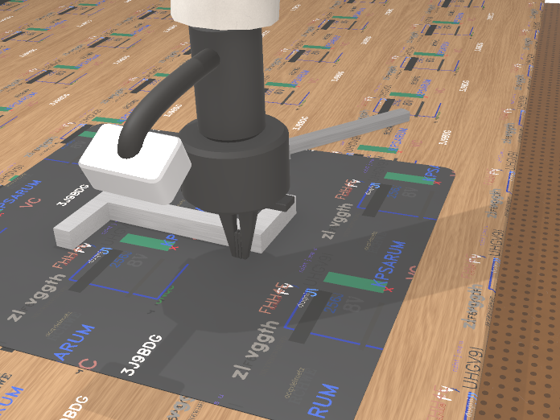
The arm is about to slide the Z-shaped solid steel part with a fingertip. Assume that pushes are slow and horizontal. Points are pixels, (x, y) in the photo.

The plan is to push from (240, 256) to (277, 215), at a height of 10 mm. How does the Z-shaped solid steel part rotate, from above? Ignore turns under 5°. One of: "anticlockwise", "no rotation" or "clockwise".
anticlockwise
